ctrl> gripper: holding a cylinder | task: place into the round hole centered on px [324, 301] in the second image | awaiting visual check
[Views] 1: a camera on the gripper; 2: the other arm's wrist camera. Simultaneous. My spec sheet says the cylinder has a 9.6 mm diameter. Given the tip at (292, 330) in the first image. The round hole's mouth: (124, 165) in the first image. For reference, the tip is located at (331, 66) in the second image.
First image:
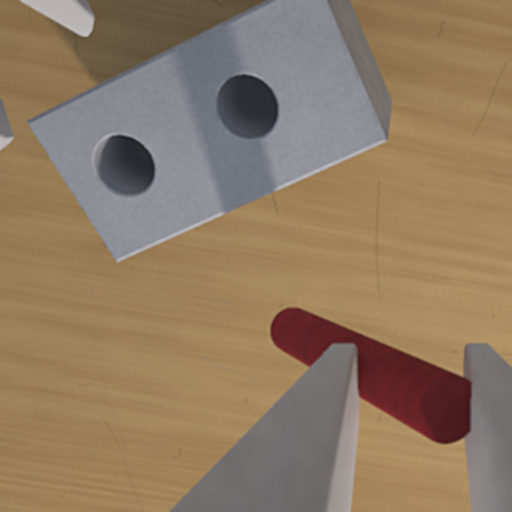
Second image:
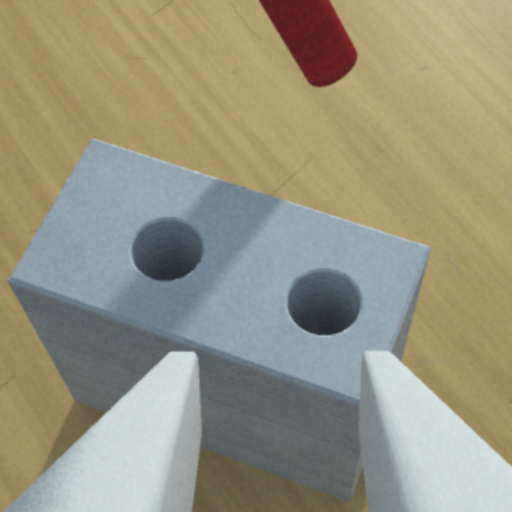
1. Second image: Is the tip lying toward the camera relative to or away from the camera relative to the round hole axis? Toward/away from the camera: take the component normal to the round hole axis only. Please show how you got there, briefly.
The second image: tip at (331, 66), round hole at (324, 301)
The first image: tip at (292, 330), round hole at (124, 165)
Let g be the gap along the axis, d the offset away from the second image's camera, and s the offset to the right in the second image
s ≈ -1.2 mm
In the second image it looks 39.7 mm out along the axis: 0.49 g + 0.87 d + 0.01 s = 39.7
In the first image it looks 43.5 mm across the axis (down is positive): 0.99 d + 0.14 s = 43.5
Solving: g = 2.7 mm, d = 44.1 mm
Answer: away
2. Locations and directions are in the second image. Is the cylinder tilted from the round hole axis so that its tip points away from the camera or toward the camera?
toward
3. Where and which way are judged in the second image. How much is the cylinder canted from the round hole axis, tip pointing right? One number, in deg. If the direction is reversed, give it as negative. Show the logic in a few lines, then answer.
Tip at (331, 66)
10 mm back along its center line: (305, 18)
If it were straight, that would be at (334, 19)
The difference has a component of 29.9 px left
At about 6.24 px/mm, that's 29.9 / 6.24 = 4.8 mm
Its rear end leans asin(4.8 / 10) = 29° that way, so its tip points right
Answer: +29
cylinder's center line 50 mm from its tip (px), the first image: (398, 383)
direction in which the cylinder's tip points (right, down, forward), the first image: [-0.45, -0.23, 0.86]
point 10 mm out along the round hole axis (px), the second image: (326, 267)
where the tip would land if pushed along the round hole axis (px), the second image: (331, 76)
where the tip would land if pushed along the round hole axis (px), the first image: (294, 325)
